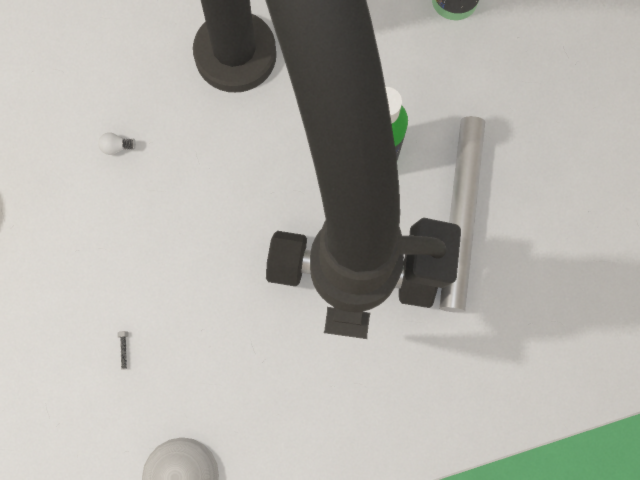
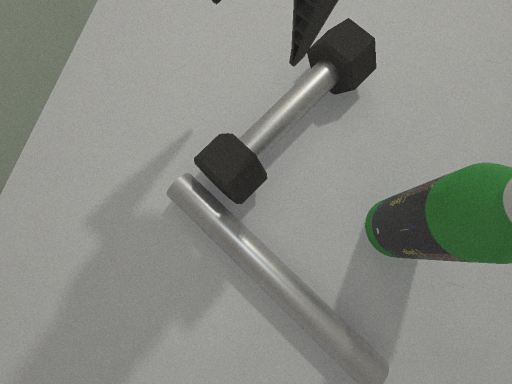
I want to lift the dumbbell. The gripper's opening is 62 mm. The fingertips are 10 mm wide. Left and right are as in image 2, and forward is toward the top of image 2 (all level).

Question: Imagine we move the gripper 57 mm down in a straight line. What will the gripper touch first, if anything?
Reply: The dumbbell
